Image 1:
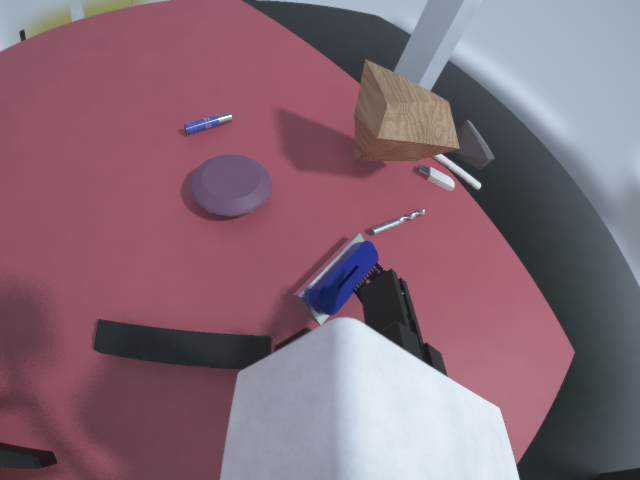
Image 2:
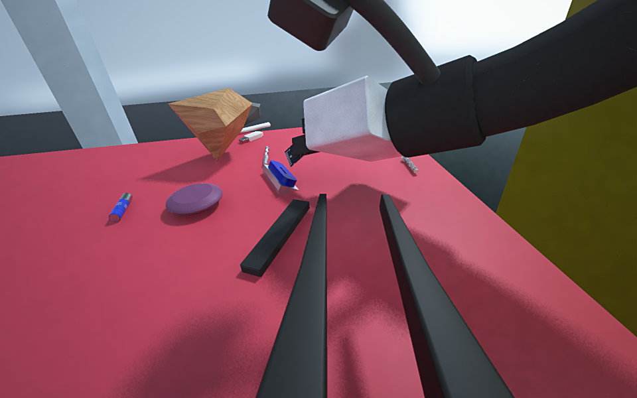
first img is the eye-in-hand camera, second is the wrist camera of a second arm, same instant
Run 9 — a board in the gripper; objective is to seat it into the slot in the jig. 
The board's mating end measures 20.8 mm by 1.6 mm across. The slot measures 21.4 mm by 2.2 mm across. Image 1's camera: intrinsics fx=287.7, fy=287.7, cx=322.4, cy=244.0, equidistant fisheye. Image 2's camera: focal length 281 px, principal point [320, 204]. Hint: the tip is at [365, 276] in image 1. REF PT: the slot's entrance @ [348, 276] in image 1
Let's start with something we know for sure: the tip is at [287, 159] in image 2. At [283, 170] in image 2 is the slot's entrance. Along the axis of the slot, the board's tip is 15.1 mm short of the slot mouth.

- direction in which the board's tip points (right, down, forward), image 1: [-0.21, -0.29, 0.93]
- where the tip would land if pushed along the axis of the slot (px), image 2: [283, 170]
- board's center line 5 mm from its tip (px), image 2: [290, 156]
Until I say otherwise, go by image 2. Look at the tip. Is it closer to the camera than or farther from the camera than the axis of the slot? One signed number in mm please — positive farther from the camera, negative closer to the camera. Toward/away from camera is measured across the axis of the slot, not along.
-1.2
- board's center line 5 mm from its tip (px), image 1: [368, 280]
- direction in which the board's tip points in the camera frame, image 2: [-0.65, 0.43, 0.62]
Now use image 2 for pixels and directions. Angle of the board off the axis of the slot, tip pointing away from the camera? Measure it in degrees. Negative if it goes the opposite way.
29
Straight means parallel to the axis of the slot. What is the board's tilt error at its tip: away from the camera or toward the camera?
The tip is off by 29° away from the camera.
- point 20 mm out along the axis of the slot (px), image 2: [289, 155]
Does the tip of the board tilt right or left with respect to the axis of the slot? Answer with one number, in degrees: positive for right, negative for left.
-20
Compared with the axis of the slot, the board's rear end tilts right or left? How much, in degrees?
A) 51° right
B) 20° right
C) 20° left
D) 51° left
B
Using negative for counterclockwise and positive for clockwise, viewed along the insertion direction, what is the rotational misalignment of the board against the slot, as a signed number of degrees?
-20°
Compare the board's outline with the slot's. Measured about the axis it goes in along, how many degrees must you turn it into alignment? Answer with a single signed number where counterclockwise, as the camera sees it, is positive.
-20 degrees
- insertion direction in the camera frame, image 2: [-0.41, 0.86, 0.30]
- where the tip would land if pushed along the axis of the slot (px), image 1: [347, 277]
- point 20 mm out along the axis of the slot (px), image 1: [372, 275]
